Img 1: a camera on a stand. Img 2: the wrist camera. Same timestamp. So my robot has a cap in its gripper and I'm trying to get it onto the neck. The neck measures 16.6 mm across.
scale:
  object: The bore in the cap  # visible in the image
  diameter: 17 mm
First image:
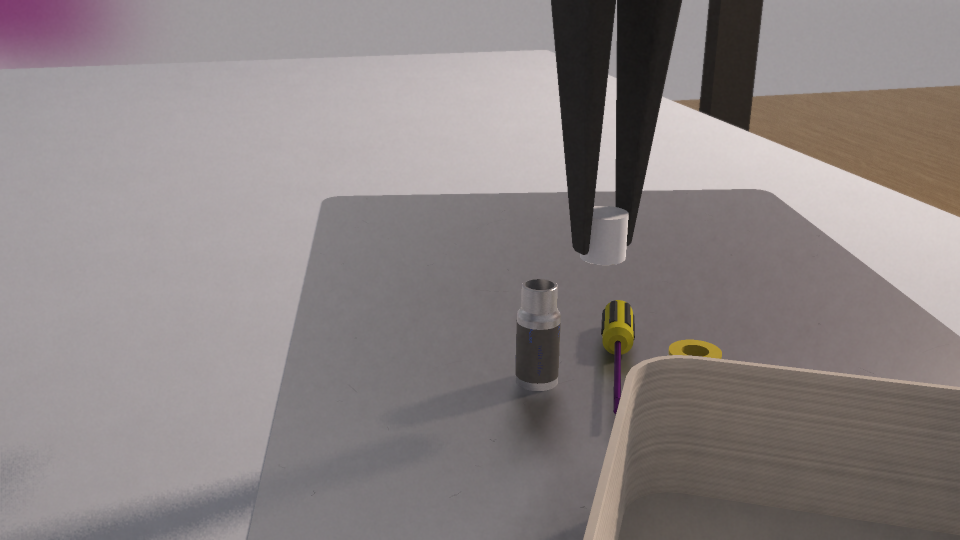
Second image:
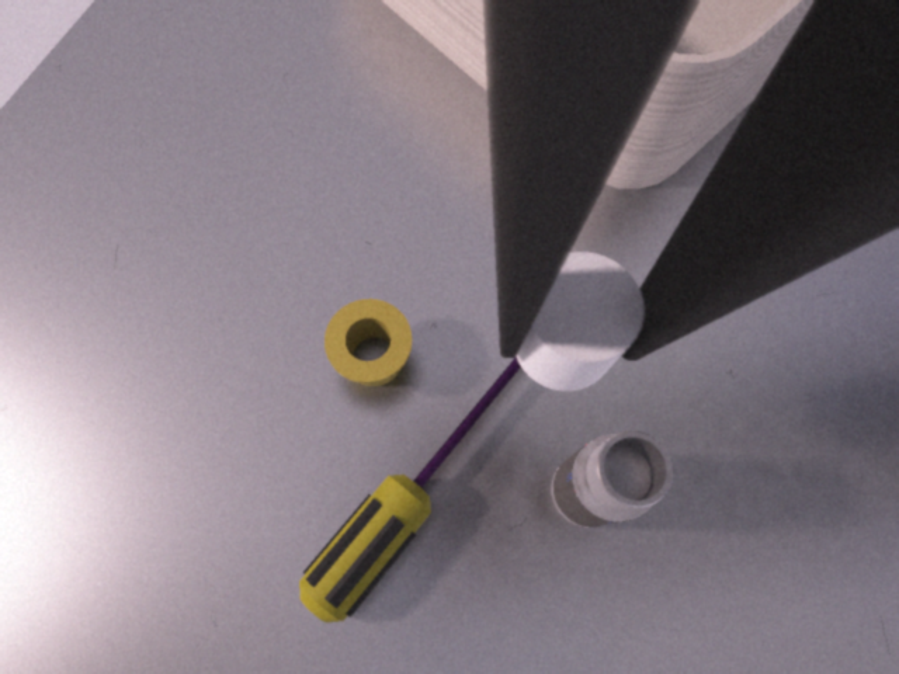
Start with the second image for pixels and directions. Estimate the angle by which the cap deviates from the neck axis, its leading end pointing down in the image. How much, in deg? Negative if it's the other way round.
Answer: 0
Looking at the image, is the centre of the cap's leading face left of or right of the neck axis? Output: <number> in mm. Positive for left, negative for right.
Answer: 17.5
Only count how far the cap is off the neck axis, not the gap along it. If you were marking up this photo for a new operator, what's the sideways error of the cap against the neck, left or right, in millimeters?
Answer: Left, 17.5 mm
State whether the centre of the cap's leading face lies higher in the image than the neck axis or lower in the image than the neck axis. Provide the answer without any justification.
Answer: higher
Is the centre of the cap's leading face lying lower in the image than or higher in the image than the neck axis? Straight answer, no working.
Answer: higher
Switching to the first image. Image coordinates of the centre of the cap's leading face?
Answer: (602, 257)
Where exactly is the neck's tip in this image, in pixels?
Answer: (539, 284)
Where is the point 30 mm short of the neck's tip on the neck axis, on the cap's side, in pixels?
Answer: (541, 222)
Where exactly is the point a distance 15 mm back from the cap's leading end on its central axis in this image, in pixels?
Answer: (604, 225)
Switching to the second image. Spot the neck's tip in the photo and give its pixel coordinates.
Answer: (635, 468)
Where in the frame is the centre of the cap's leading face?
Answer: (563, 342)
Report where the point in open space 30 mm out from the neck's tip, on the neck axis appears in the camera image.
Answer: (684, 446)
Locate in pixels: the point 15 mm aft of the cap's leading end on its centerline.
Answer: (578, 317)
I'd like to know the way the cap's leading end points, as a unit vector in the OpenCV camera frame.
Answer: [-0.01, 0.32, 0.95]
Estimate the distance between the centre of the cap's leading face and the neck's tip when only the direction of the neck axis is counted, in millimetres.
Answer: 17.4
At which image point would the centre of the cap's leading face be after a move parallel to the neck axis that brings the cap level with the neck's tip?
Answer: (549, 366)
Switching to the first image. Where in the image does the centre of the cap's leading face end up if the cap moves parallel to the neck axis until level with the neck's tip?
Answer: (600, 293)
